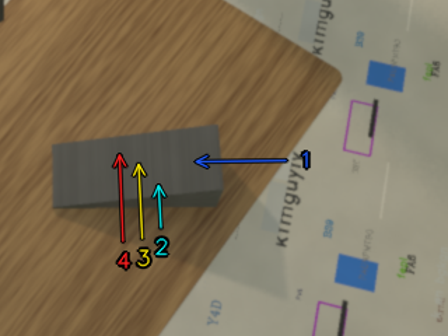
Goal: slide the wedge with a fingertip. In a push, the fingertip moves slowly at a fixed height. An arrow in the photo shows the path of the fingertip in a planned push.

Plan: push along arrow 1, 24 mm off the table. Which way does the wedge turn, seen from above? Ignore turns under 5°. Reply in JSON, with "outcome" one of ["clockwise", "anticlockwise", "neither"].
{"outcome": "neither"}

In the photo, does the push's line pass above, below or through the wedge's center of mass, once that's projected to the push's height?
Through it

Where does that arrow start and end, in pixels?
From (286, 160) to (196, 161)
